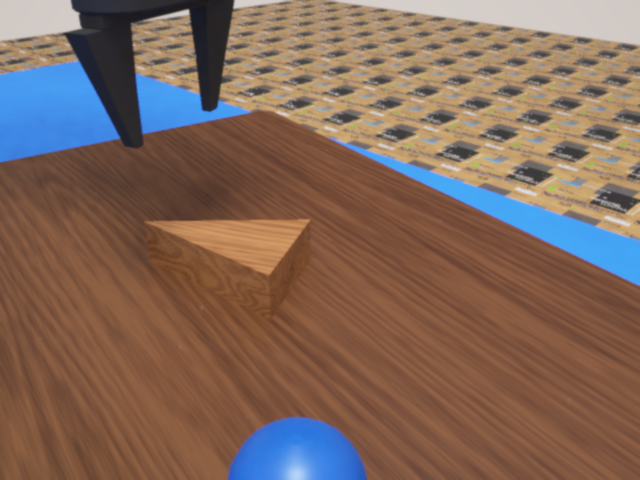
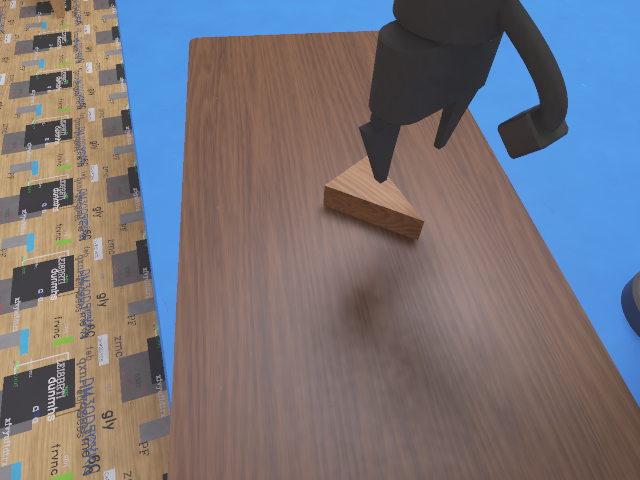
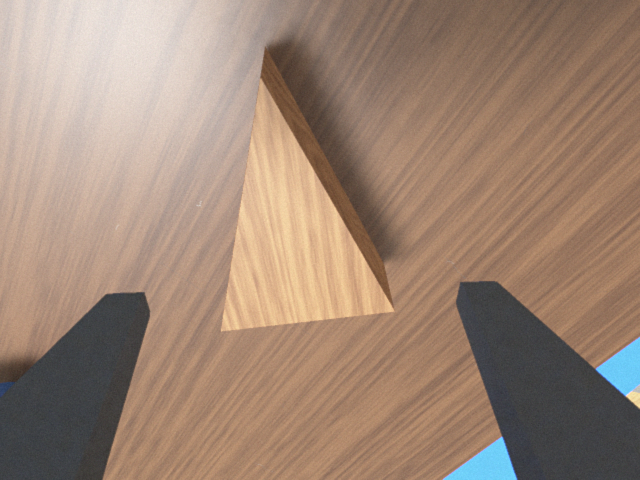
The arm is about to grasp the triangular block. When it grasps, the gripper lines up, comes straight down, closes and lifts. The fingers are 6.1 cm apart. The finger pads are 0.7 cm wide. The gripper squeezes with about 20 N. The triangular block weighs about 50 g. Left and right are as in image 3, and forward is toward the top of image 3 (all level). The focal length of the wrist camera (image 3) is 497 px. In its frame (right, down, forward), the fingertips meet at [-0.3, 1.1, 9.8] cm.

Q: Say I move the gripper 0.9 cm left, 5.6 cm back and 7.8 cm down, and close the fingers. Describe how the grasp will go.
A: A finger hits the triangular block on the way in.

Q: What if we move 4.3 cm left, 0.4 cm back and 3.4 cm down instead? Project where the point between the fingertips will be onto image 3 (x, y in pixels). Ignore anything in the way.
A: [130, 218]

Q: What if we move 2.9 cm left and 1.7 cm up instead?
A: [136, 372]
